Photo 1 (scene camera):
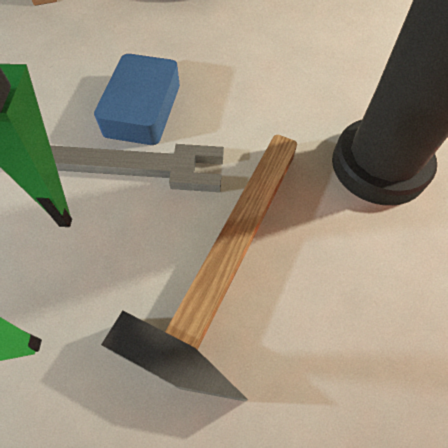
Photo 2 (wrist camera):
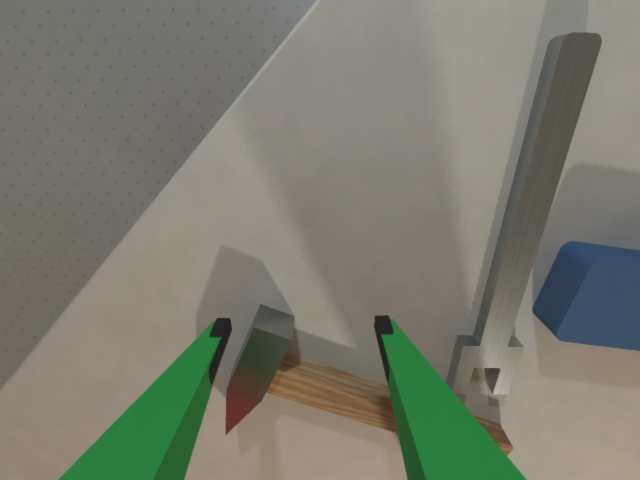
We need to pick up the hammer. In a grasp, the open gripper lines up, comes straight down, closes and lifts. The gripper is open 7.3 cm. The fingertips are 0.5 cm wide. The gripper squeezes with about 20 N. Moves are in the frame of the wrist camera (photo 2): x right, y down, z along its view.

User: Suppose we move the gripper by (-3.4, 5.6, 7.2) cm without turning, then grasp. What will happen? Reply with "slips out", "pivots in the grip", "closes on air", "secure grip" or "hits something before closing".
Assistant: hits something before closing

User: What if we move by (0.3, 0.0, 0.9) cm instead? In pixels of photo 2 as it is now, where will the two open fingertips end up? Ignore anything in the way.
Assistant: (241, 319) and (377, 317)
